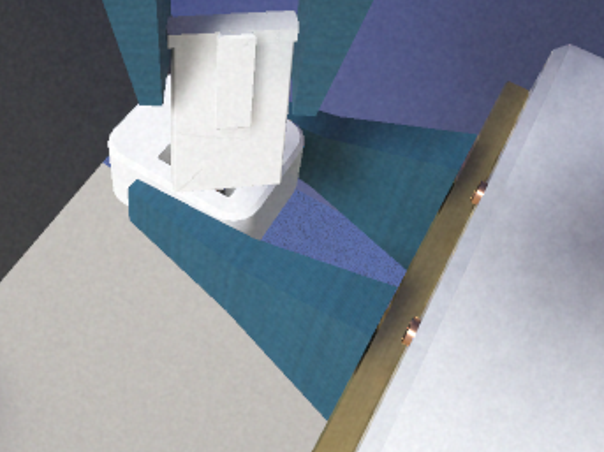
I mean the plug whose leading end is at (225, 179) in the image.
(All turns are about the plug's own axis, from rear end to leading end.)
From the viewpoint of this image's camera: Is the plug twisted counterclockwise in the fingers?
Yes

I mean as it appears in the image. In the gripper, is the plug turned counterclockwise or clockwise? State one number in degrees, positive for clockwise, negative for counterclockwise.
-11.6

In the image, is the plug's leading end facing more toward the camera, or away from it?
Away
